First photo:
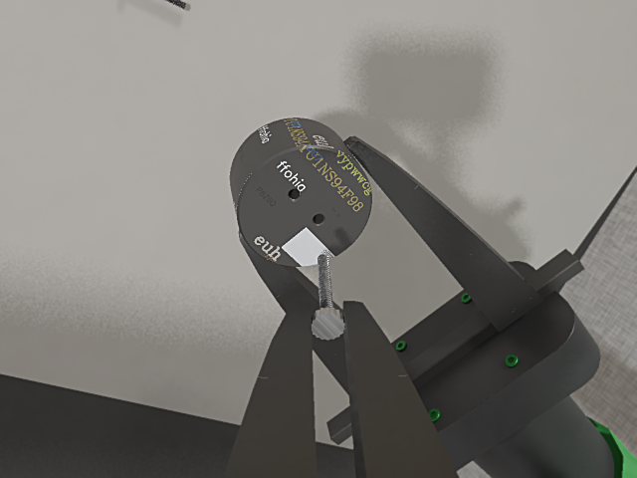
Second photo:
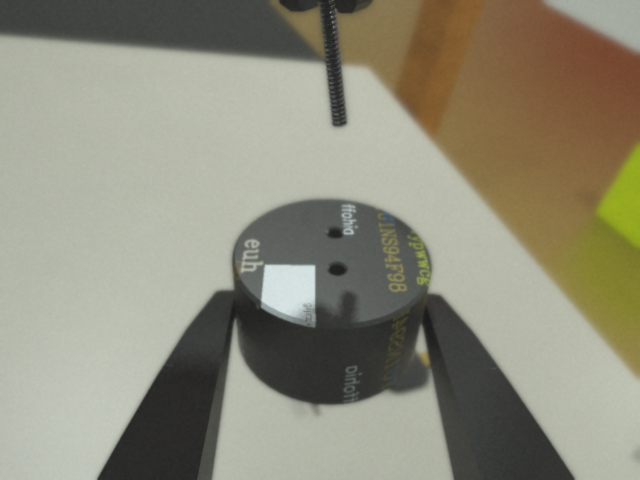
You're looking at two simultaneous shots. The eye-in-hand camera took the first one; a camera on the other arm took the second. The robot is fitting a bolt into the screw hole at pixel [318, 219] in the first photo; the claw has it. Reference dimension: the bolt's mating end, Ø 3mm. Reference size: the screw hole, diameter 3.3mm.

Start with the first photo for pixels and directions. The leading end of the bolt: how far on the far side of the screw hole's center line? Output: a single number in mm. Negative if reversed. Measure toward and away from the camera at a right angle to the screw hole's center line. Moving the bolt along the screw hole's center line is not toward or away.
-6.4
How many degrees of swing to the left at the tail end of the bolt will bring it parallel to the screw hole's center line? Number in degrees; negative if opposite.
-11
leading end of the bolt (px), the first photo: (323, 258)
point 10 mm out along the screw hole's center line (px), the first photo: (326, 237)
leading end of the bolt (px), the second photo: (339, 124)
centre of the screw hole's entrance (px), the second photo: (337, 268)
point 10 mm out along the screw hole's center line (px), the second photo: (340, 226)
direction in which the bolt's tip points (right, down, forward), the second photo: [0.11, 0.85, 0.52]
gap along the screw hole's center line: 26.5 mm
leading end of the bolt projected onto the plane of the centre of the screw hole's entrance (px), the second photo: (331, 245)
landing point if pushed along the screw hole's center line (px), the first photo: (301, 206)
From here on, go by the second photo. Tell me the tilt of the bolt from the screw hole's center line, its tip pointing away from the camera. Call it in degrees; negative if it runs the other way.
-6
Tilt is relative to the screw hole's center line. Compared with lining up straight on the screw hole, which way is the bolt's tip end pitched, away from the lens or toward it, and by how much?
Toward the lens, 6°
